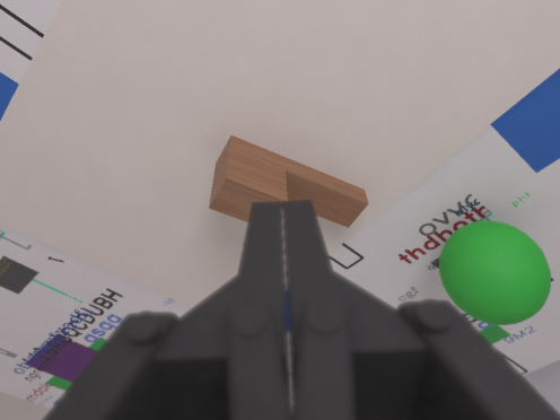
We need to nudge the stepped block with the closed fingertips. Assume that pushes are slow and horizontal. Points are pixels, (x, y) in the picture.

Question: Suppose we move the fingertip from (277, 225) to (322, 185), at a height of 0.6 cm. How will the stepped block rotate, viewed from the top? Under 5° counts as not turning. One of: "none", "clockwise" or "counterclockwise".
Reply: counterclockwise
